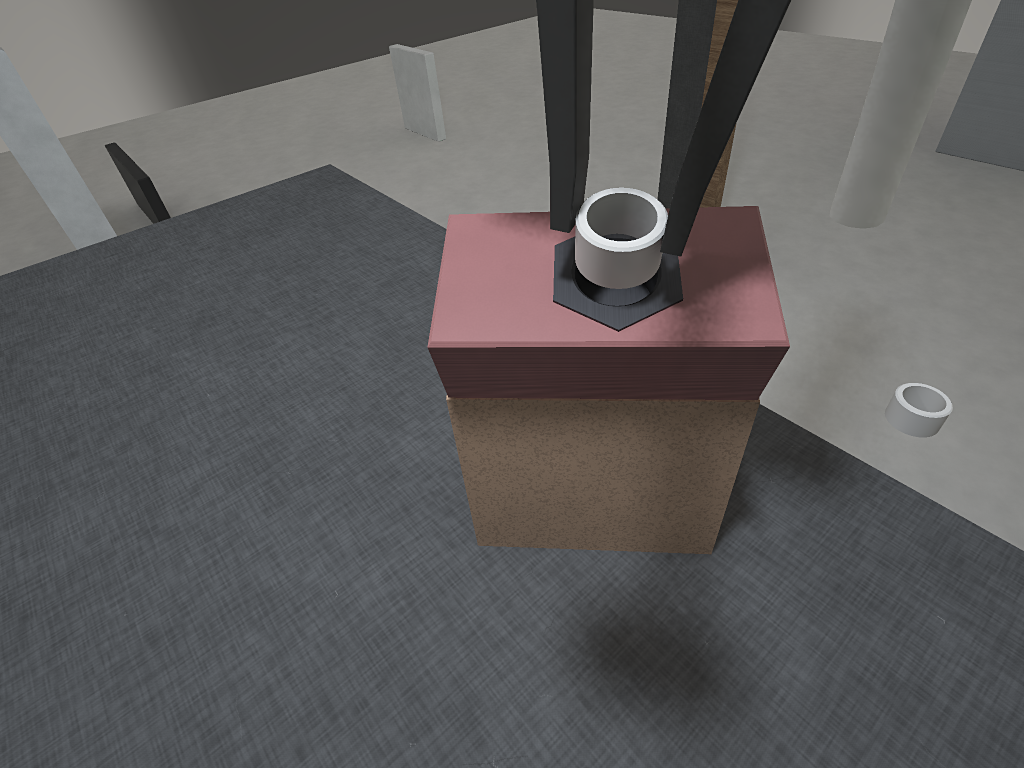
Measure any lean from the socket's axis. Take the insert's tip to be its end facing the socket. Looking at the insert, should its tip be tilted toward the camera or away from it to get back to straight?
away
